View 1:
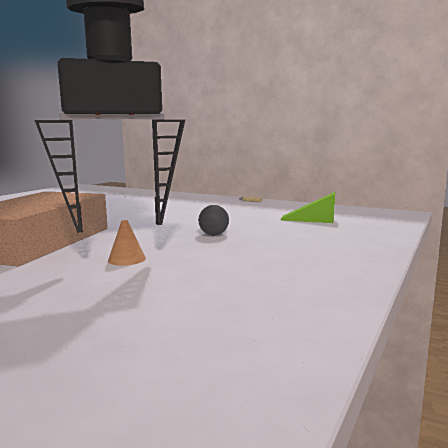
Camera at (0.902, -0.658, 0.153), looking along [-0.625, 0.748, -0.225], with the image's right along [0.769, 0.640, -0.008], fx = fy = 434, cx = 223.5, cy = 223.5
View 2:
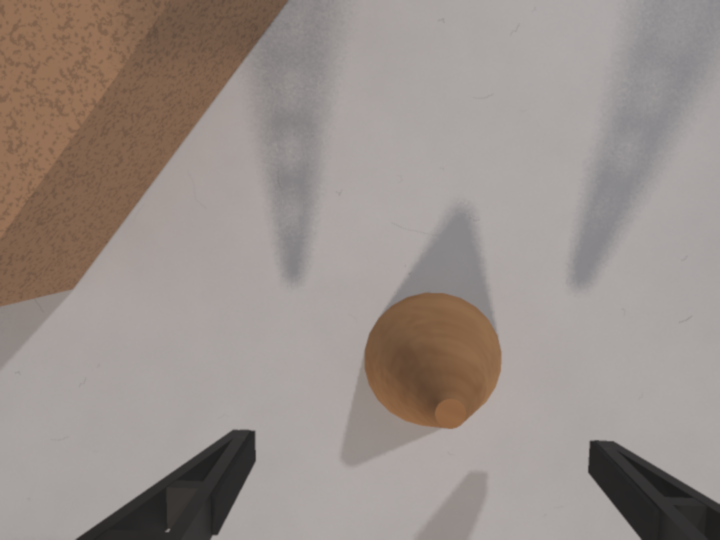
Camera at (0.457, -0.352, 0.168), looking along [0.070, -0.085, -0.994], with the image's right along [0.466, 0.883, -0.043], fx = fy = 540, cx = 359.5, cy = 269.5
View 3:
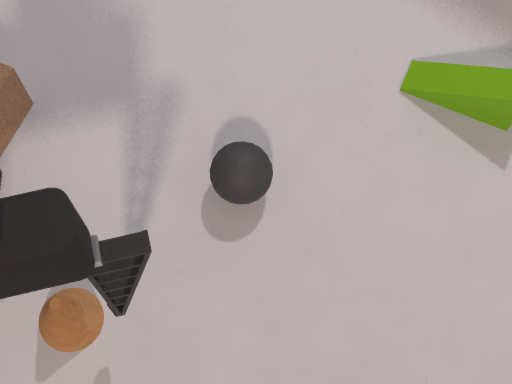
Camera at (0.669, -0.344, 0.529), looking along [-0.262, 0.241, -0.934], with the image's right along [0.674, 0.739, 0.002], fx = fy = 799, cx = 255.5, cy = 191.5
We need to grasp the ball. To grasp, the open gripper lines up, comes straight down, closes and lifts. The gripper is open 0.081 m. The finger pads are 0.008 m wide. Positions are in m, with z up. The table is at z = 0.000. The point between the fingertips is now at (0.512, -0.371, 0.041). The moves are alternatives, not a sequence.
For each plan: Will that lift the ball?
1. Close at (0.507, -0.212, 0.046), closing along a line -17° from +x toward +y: No.
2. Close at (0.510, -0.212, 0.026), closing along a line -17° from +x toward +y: Yes.
